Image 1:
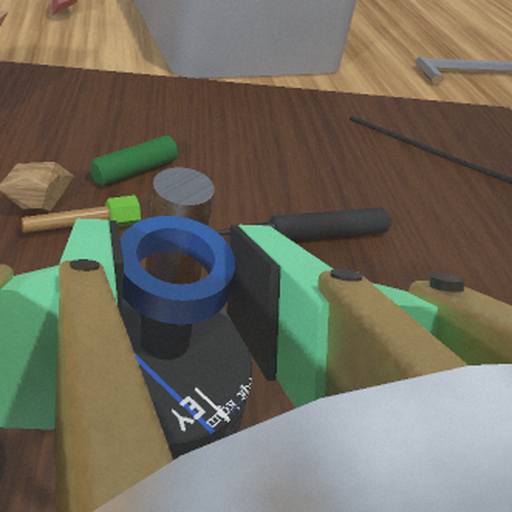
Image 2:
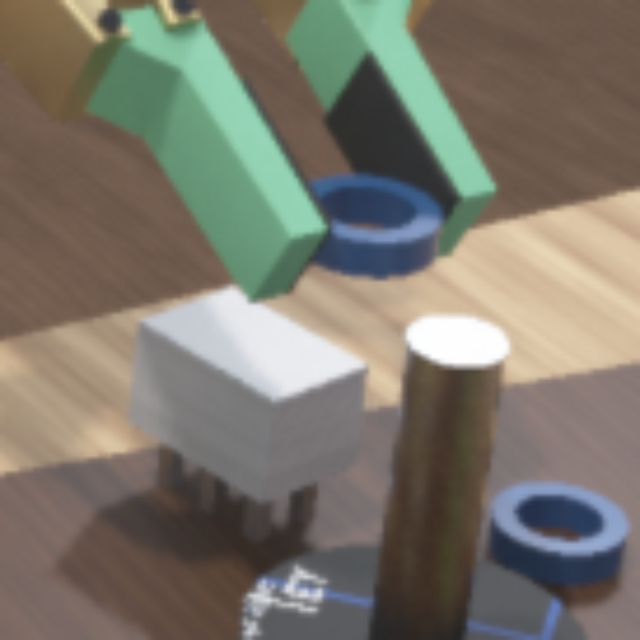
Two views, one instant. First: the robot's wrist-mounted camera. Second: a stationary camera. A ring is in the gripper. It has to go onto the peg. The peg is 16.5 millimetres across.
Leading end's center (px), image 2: (363, 245)
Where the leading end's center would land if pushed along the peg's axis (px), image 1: (172, 279)
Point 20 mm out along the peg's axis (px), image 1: (191, 123)
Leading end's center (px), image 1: (172, 278)
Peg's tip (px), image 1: (183, 185)
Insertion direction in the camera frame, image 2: [-0.05, 0.90, 0.43]
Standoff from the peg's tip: 0.2 mm
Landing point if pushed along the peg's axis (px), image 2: (363, 246)
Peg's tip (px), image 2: (457, 340)
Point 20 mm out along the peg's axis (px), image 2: (472, 233)
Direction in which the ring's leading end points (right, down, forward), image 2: [-0.05, 0.90, 0.43]

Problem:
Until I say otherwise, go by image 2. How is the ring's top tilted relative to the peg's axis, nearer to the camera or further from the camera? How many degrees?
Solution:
0°

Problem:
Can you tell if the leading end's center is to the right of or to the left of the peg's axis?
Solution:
Left

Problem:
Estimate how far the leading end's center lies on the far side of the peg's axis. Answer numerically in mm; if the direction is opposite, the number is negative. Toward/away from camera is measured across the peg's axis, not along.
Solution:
+30.0
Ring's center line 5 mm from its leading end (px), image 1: (174, 262)
